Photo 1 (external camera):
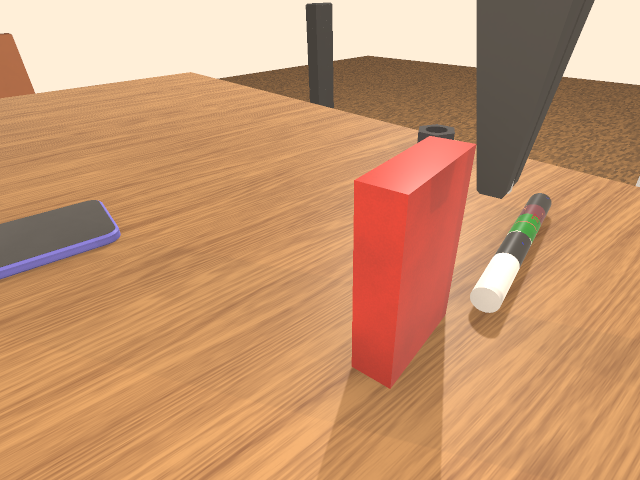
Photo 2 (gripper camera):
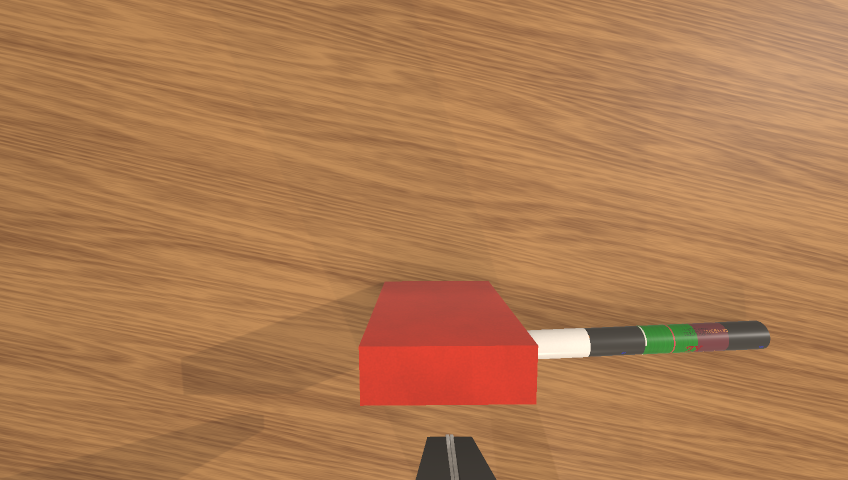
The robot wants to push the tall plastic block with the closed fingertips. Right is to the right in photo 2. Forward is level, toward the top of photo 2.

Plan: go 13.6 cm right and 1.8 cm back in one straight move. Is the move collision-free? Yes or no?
Yes
